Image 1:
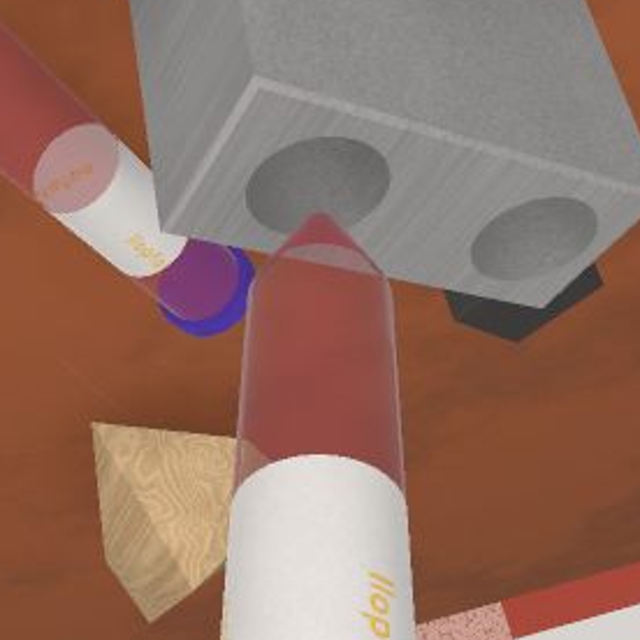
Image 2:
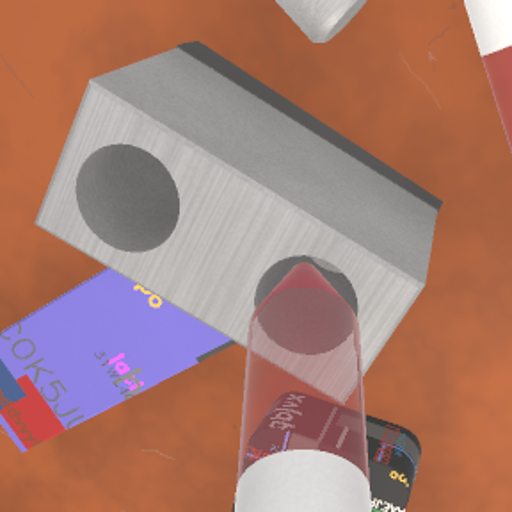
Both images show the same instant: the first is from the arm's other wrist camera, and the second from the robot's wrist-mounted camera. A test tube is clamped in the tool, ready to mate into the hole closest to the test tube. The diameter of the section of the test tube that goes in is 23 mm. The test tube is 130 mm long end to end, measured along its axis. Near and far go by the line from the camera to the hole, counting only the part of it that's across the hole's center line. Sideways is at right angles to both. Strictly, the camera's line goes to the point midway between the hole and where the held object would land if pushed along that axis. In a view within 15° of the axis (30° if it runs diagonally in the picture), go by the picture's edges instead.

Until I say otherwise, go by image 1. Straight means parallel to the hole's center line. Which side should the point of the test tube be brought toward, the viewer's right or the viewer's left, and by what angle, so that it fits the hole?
The viewer's left, 7°

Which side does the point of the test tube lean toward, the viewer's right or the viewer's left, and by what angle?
The viewer's right, 7°

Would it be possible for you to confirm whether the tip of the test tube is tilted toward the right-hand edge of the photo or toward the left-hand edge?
It is tilted toward the right-hand edge.

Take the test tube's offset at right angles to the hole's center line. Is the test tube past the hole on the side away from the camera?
Yes

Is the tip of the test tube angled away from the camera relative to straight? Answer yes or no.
yes

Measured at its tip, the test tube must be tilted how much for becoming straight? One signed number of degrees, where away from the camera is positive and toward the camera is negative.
-17°
